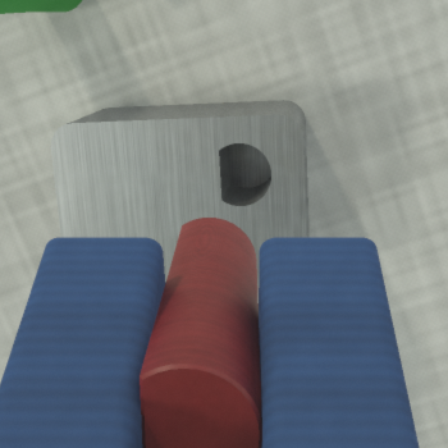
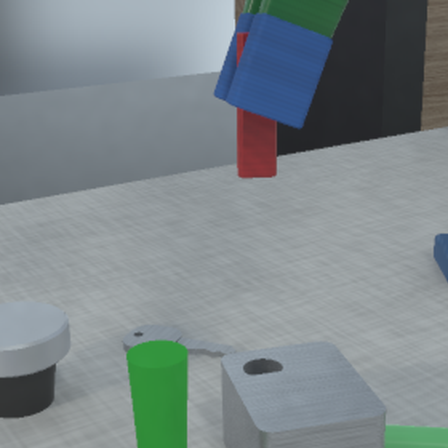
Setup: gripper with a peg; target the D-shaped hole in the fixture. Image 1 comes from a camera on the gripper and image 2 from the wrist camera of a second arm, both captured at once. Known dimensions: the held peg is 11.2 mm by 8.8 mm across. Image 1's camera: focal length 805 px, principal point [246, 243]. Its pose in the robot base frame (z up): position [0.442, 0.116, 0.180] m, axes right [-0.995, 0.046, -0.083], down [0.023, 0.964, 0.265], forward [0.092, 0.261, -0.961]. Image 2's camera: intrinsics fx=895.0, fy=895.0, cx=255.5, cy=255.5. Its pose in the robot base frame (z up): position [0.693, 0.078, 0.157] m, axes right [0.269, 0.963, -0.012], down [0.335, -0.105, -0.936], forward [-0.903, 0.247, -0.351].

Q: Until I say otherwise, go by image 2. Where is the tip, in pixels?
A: [256, 175]

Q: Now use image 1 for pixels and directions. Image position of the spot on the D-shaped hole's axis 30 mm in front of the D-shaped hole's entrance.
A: [221, 210]

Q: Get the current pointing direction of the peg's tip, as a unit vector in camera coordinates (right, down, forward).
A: [0.00, -0.30, 0.96]

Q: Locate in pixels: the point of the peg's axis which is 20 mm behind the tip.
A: [200, 328]

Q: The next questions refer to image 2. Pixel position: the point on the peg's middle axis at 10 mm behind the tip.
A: [256, 140]

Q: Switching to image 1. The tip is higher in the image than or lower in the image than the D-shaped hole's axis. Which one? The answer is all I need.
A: Higher

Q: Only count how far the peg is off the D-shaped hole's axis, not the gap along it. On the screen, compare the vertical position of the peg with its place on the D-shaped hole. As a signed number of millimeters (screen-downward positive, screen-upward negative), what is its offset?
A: -0.7 mm

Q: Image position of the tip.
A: [209, 262]

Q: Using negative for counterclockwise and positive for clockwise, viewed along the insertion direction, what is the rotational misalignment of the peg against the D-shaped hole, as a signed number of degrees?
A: +3°

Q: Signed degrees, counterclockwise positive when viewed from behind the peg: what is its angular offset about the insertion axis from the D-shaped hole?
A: -3

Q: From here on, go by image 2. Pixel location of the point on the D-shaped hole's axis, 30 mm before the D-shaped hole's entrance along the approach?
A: [261, 276]

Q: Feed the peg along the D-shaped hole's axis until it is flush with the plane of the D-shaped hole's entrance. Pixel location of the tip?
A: [259, 365]

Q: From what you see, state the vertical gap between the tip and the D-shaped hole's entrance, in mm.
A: 60.1

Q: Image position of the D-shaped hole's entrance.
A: [262, 367]

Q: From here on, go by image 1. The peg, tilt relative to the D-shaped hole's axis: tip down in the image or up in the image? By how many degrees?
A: 2° up

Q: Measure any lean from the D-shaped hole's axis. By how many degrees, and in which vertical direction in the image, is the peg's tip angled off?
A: 2° up

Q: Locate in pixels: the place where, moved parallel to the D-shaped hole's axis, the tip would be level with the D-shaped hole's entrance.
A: [249, 171]

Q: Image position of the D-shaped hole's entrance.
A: [239, 175]

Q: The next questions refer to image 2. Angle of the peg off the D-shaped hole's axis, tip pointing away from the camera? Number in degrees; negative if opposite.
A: -5

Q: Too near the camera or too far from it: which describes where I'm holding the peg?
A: Too far from it.

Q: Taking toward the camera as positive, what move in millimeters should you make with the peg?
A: 1.8 mm
